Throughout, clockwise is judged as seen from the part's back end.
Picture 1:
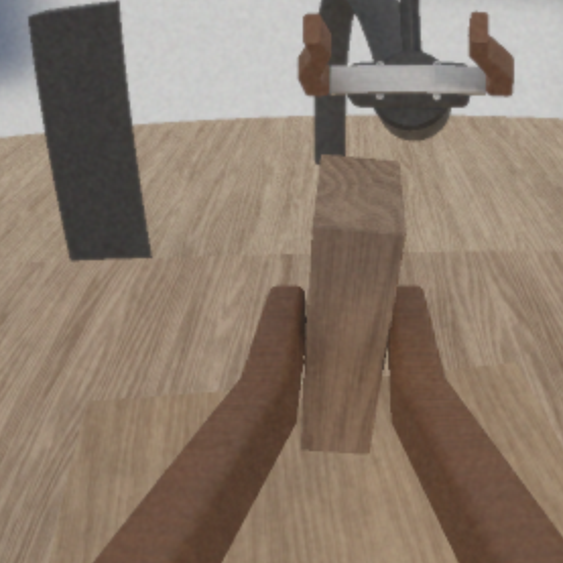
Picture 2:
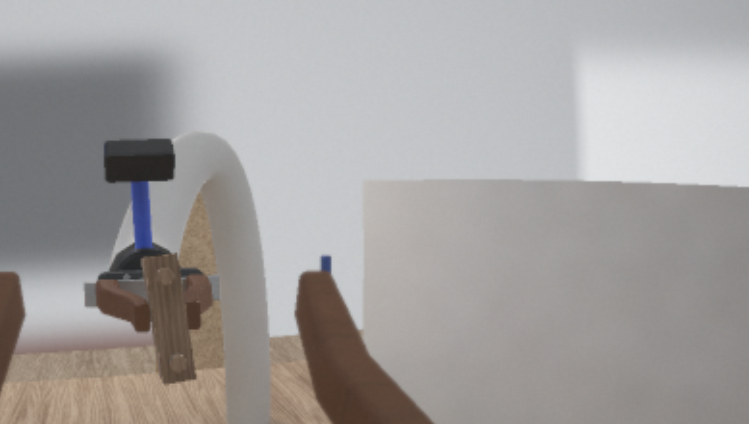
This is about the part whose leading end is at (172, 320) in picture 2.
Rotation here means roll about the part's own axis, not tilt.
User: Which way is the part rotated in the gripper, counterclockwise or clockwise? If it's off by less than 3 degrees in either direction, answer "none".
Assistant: clockwise
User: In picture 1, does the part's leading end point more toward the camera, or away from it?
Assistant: away
